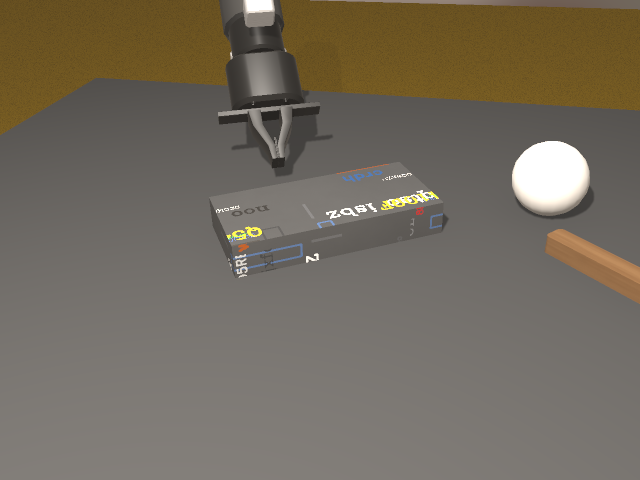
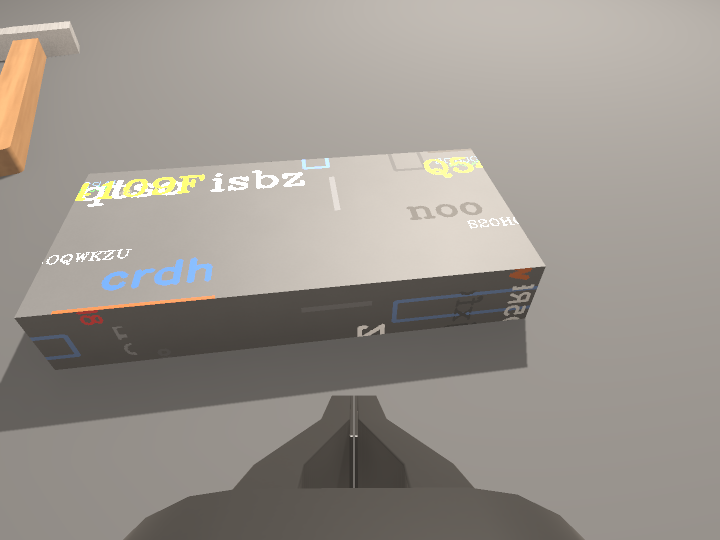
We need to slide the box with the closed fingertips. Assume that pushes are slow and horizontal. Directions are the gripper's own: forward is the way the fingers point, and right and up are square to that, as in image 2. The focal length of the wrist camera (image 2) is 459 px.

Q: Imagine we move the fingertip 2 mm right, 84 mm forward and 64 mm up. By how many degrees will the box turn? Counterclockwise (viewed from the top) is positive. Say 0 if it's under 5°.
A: 24
